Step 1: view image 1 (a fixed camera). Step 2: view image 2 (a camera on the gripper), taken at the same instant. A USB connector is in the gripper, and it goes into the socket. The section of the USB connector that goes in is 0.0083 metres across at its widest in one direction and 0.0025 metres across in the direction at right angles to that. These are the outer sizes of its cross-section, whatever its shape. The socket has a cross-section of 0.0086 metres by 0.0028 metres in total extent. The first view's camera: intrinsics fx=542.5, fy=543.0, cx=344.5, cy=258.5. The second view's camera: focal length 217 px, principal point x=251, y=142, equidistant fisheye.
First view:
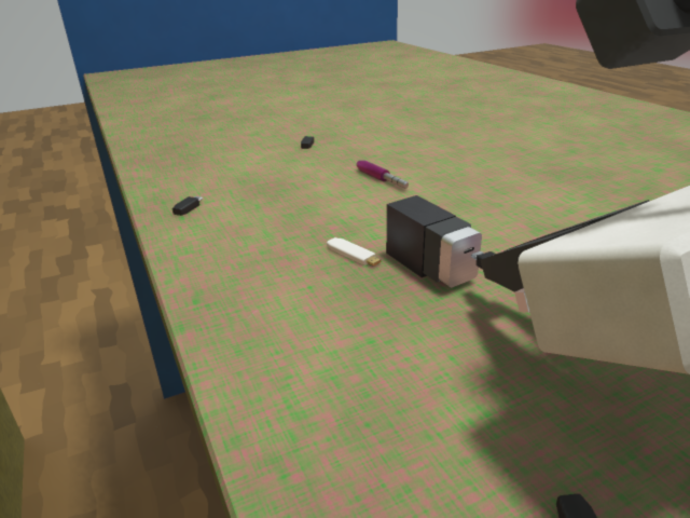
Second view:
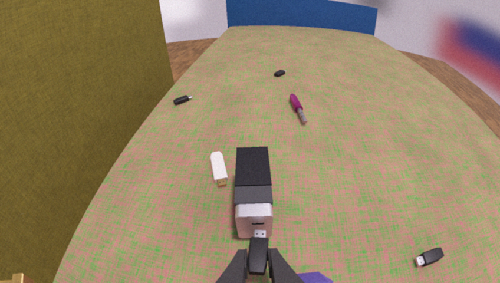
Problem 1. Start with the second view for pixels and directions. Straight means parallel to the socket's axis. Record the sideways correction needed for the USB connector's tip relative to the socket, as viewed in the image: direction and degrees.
Left, 6°

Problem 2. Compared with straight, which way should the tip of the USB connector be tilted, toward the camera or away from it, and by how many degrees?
Toward the camera, 5°

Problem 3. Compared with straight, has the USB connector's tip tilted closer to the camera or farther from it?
Farther from the camera.

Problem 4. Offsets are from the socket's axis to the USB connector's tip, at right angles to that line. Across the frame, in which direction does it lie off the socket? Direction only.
right

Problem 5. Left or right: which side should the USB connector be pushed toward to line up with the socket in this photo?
left

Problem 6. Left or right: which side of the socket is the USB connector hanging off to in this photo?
right
